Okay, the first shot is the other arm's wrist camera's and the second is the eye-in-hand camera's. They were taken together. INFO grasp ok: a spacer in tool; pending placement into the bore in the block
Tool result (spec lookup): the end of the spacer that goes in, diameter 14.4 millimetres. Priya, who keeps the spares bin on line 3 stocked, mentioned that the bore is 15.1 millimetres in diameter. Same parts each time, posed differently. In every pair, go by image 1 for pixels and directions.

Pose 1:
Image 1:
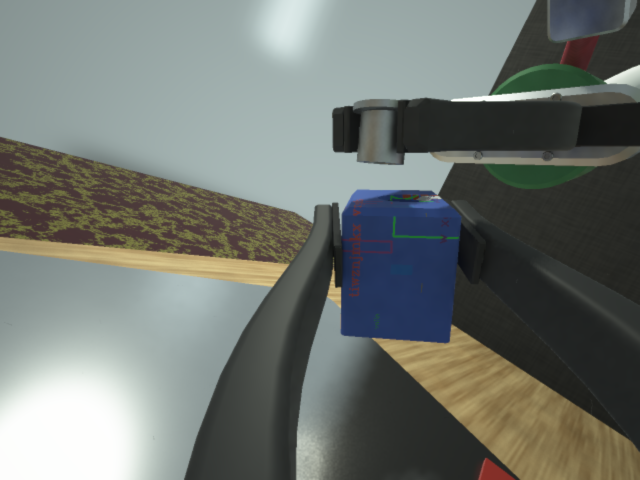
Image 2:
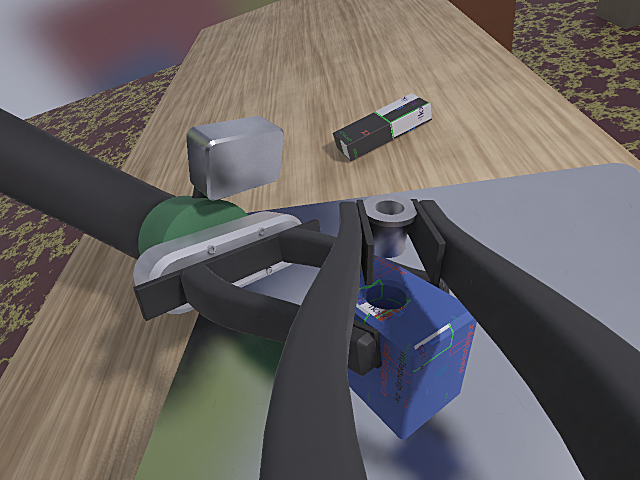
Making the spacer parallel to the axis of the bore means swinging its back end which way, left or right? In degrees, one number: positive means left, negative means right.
4
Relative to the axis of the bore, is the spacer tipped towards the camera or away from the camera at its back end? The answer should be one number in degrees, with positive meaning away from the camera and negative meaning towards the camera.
5
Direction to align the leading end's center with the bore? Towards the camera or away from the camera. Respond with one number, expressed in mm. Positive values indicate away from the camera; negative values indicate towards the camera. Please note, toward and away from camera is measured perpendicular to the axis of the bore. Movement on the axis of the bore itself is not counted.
10.4
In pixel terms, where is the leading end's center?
(379, 163)
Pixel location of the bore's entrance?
(404, 198)

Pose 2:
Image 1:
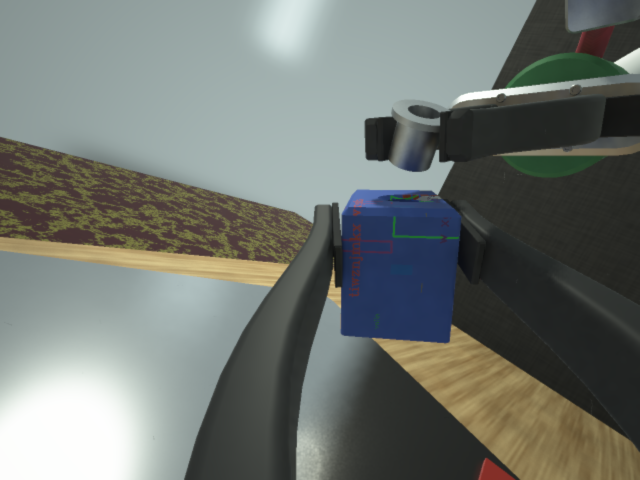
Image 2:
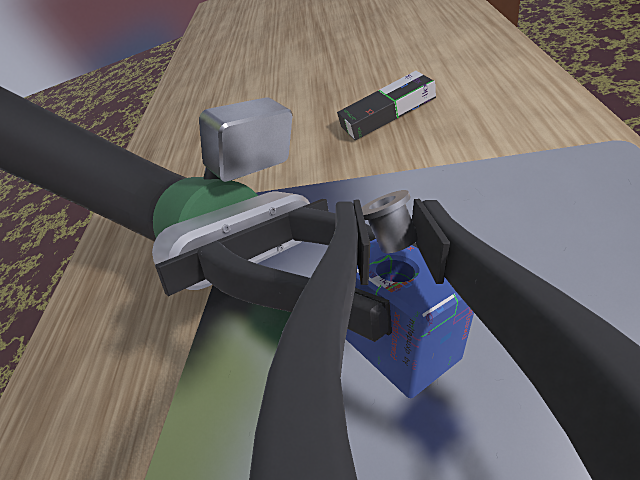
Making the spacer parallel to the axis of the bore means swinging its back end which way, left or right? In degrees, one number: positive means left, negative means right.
13
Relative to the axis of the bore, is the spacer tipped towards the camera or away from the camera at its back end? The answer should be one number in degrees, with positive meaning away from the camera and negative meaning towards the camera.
-25
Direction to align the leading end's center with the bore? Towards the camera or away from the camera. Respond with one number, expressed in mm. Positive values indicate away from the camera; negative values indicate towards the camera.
-1.7
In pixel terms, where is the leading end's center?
(409, 160)
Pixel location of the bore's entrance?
(404, 198)

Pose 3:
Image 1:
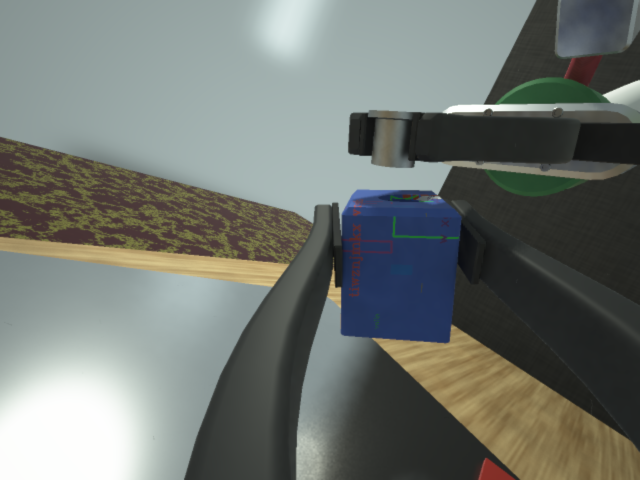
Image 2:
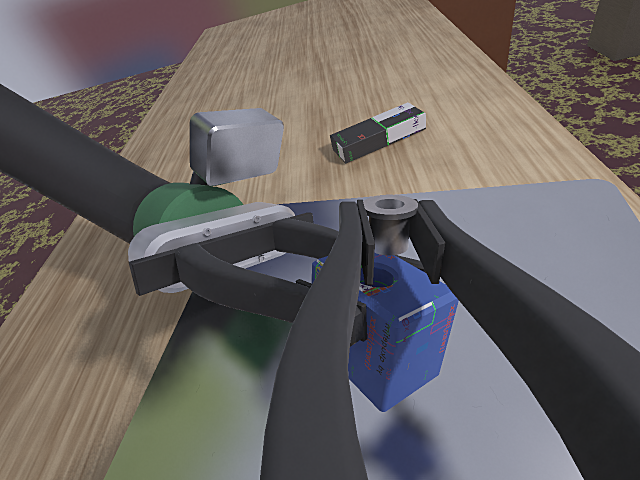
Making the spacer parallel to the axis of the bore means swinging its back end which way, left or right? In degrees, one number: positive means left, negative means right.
5
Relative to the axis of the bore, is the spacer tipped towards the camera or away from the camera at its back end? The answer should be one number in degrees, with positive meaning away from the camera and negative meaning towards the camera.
-3
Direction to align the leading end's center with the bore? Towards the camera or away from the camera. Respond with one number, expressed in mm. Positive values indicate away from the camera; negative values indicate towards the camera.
-0.4
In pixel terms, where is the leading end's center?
(392, 164)
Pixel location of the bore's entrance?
(404, 198)
